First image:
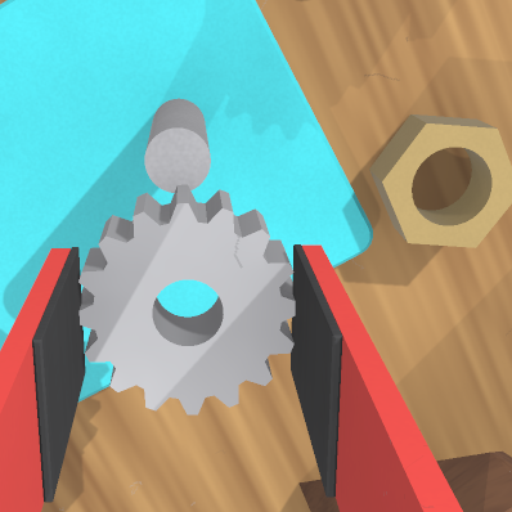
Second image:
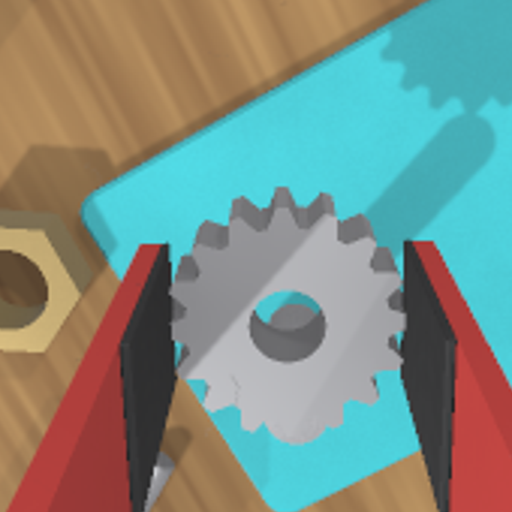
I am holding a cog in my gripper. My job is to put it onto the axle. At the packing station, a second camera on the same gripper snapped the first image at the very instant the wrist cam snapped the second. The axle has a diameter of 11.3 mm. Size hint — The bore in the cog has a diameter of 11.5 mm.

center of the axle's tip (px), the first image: (177, 160)
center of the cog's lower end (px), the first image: (187, 286)
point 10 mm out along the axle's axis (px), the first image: (177, 172)
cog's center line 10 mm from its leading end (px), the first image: (187, 306)
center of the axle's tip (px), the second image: (296, 414)
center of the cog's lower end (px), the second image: (287, 296)
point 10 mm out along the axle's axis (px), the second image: (297, 443)
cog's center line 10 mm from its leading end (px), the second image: (287, 318)
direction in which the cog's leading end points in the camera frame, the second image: [-0.02, -0.31, 0.95]
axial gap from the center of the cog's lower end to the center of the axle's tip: 1.6 mm
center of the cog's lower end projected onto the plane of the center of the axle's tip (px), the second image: (287, 293)
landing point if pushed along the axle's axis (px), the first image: (187, 283)
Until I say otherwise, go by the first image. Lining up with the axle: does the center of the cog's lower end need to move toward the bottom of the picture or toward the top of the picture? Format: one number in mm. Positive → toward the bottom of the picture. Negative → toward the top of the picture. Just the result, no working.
-22.0
